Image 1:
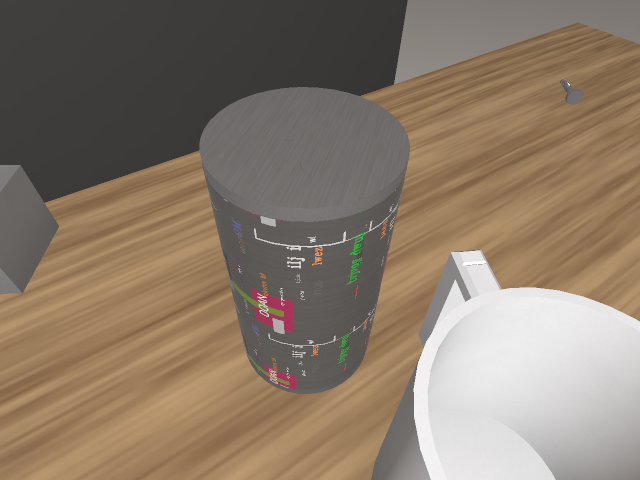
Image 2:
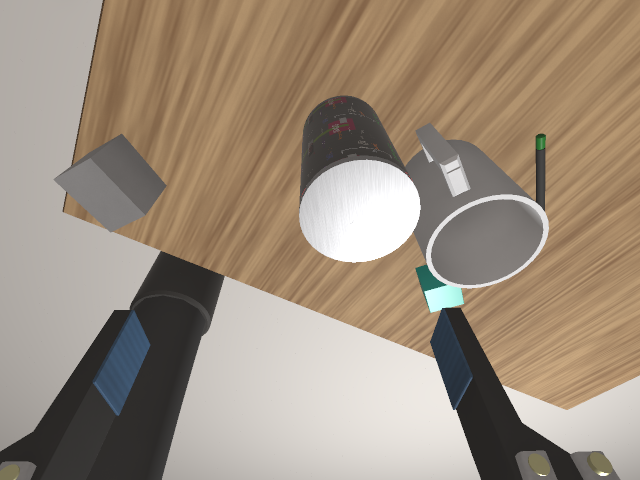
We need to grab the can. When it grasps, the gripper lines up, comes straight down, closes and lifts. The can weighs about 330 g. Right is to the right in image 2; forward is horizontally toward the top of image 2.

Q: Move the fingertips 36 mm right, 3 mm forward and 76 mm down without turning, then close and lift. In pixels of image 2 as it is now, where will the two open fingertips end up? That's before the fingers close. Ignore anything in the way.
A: (261, 210) and (459, 211)

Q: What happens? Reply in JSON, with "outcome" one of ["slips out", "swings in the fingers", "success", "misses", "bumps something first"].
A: {"outcome": "success"}
